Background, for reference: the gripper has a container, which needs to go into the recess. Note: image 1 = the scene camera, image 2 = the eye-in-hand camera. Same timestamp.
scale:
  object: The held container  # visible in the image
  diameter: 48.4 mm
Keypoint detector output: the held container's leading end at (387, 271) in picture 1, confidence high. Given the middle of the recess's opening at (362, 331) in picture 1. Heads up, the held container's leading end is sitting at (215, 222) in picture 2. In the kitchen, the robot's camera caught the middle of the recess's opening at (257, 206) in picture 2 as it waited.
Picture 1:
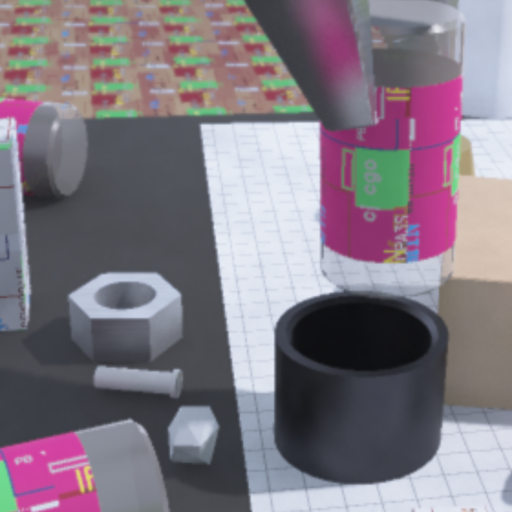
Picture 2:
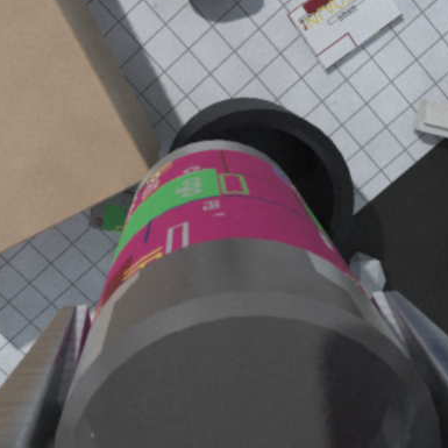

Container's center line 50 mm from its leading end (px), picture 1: (390, 140)
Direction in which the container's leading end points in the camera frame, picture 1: [-0.05, 0.92, 0.39]
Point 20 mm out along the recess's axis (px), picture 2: (266, 225)
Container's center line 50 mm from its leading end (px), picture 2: (226, 304)
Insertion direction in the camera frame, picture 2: [-0.03, -0.21, 0.98]
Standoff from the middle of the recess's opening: 18.4 mm
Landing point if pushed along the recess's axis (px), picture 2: (212, 204)
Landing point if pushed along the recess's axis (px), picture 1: (385, 315)
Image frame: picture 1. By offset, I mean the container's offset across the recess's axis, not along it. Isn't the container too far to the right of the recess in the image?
Yes
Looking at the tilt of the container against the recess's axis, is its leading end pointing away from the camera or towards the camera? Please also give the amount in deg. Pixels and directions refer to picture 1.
Towards, 1°
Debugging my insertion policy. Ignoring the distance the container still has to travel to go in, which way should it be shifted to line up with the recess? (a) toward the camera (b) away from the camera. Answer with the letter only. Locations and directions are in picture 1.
a
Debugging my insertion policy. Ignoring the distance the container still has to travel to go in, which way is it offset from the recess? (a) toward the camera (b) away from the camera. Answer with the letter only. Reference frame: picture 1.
b
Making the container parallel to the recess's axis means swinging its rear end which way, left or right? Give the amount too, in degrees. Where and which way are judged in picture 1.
Right, 1°
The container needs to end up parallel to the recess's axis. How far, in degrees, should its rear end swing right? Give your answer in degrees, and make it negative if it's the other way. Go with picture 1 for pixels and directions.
1
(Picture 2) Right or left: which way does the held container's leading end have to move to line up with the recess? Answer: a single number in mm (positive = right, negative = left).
13.6
